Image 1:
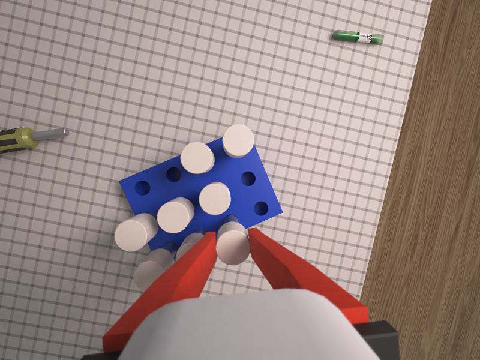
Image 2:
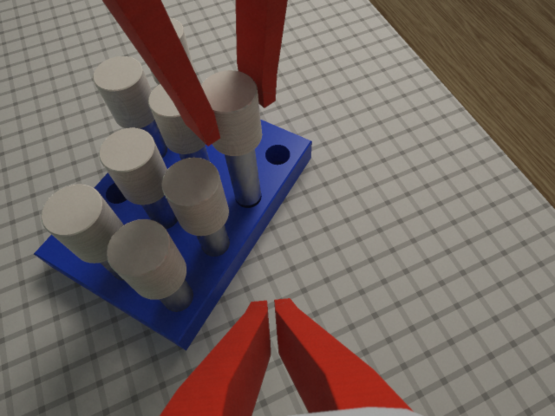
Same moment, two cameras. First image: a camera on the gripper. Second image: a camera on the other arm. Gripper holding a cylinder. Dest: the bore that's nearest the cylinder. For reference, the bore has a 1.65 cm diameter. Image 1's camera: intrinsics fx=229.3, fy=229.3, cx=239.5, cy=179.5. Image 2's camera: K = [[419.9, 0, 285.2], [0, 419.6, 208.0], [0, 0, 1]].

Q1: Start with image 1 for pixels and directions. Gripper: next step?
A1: It's lined up and straight, so guide it straight in.
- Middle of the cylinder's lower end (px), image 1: (231, 222)
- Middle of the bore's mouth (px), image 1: (231, 221)
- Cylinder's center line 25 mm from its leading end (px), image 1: (231, 227)
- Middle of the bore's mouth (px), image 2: (248, 196)
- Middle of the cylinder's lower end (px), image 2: (247, 193)
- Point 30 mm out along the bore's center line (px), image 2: (243, 169)
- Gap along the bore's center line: 3.1 mm
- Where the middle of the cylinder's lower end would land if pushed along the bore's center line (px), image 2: (248, 196)
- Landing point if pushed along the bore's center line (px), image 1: (231, 221)
